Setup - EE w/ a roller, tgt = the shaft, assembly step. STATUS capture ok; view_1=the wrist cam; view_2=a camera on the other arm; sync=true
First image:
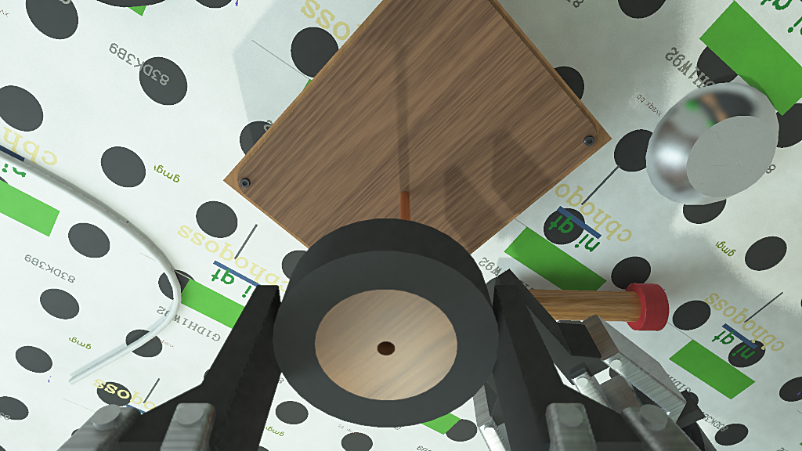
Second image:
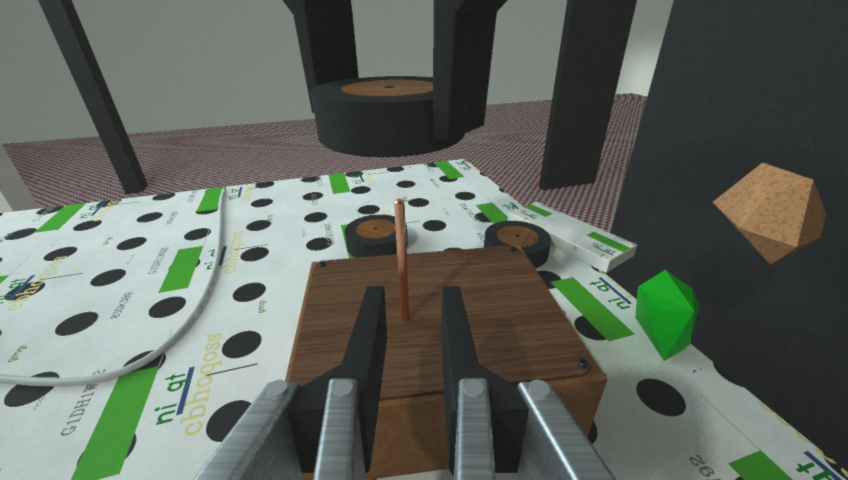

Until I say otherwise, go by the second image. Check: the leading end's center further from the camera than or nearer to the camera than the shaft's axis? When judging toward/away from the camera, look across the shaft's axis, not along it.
Further

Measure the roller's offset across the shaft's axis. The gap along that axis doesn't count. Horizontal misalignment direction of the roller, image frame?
left

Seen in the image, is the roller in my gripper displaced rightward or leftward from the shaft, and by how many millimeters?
Leftward, 1.3 mm
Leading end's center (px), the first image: (387, 306)
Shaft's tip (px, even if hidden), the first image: (406, 272)
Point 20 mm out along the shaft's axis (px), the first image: (407, 307)
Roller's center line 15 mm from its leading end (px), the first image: (386, 341)
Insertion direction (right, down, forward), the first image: [0.00, -0.45, 0.89]
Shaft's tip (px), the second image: (399, 199)
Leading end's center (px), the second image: (392, 134)
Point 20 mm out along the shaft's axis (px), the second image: (396, 153)
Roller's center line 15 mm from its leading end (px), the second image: (390, 94)
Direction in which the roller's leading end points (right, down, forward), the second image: [0.01, 0.86, 0.51]
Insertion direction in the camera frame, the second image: [0.01, 0.86, 0.51]
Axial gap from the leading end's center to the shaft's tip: 25.5 mm
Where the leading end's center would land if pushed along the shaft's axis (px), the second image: (395, 193)
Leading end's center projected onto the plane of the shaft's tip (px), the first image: (389, 261)
